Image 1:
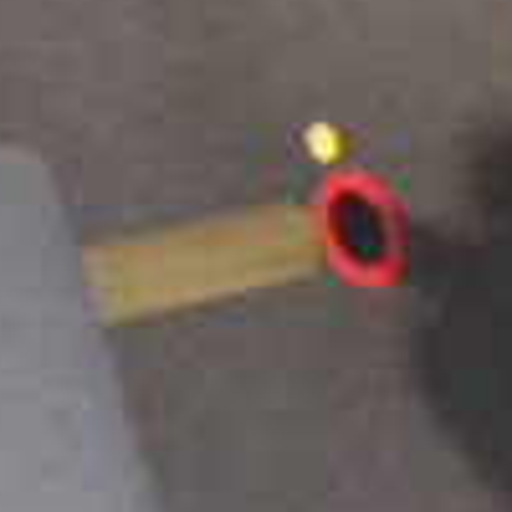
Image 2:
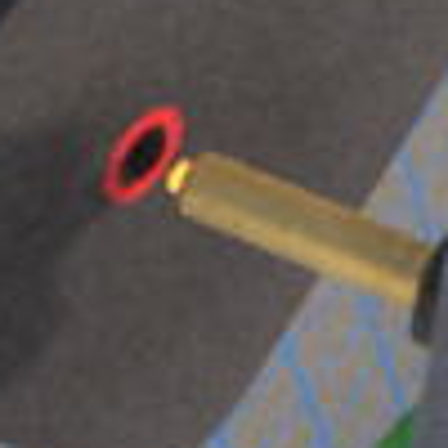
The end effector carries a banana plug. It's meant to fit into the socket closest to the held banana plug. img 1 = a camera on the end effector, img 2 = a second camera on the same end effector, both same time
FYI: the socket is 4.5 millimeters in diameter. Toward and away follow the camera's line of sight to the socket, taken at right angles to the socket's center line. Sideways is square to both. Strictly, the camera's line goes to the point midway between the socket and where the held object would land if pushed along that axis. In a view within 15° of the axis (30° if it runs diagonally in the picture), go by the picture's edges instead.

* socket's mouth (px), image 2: (143, 154)
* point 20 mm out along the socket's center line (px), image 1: (109, 330)

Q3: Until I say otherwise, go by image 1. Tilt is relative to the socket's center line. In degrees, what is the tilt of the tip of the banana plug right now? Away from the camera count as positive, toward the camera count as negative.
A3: -10°

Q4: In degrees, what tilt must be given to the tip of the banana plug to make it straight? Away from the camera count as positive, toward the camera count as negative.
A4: +10°
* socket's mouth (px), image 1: (357, 228)
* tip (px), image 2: (190, 179)

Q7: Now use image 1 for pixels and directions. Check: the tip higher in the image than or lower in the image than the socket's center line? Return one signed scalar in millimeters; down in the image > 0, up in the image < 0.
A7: -0.6
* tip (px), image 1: (307, 236)
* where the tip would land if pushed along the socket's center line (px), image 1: (348, 219)
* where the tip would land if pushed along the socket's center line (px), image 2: (151, 151)

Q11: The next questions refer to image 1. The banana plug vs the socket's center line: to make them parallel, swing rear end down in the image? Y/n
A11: yes

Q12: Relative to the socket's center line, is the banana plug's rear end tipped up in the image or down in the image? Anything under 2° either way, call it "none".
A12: up
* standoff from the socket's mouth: 3.6 mm
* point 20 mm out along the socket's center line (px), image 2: (373, 323)
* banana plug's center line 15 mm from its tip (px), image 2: (394, 265)
